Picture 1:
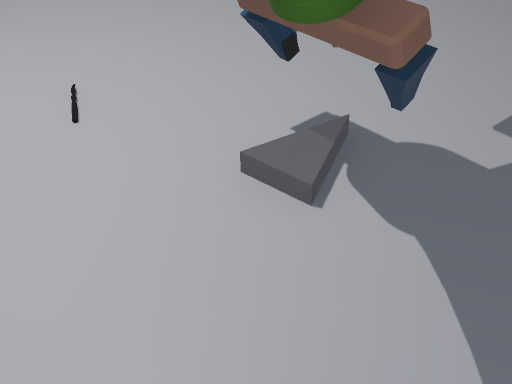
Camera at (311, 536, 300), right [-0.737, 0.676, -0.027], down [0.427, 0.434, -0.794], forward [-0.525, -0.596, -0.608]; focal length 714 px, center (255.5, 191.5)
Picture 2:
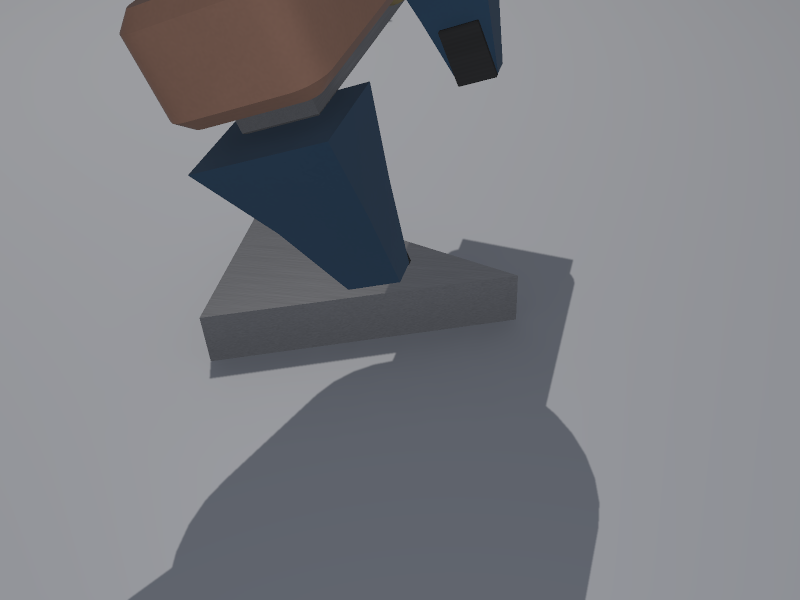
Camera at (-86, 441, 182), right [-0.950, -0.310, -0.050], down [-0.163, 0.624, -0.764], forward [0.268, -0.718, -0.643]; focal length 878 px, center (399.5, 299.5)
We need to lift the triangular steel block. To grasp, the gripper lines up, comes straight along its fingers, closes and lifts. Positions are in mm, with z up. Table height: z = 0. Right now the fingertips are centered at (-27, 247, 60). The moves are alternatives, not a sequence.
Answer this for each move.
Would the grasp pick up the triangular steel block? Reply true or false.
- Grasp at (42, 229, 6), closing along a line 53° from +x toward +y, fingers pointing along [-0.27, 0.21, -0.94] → false
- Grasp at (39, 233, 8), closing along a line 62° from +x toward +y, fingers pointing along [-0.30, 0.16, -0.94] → false
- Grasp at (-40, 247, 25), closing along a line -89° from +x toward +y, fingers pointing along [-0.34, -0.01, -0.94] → false
